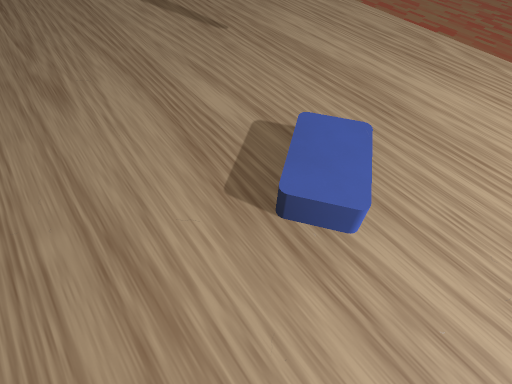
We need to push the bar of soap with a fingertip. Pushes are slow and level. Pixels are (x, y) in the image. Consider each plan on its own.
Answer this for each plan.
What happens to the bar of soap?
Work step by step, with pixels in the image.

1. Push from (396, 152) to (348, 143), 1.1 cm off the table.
Center of mass: (326, 167)
Looking along the push, its line passes 2.7 cm right of the center of mass.
Pushing on the right turns it counterclockwise.
Answer: It slides, and turns counterclockwise by about 20° (seen from above).

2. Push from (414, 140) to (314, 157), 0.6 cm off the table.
Center of mass: (326, 167)
Looking along the push, its line passes 1.5 cm right of the center of mass.
Pushing on the right turns it counterclockwise.
Answer: It slides, and turns counterclockwise by about 40° (seen from above).

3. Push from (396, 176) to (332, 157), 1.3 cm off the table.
Center of mass: (326, 167)
Looking along the push, its line passes 0.8 cm right of the center of mass.
Pushing on the right turns it counterclockwise.
Answer: It slides, and turns counterclockwise by about 15° (seen from above).
